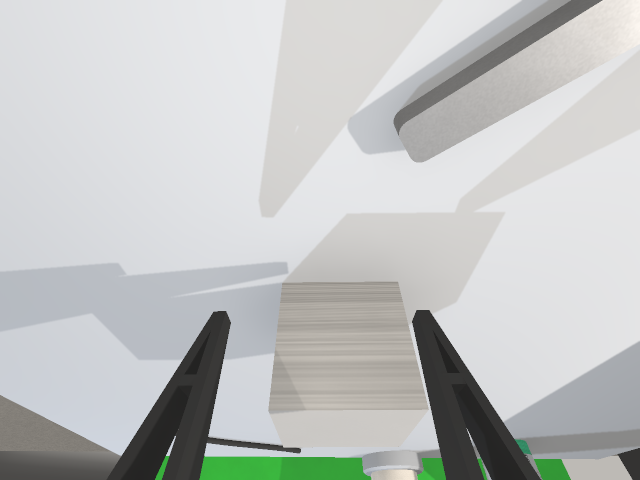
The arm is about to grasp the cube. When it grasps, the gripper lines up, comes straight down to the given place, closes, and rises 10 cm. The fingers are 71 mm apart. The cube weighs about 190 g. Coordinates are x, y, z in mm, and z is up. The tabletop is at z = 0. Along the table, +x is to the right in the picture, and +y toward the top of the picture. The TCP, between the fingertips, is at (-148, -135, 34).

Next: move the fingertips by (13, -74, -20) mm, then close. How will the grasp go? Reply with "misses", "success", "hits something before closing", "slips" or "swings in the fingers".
success
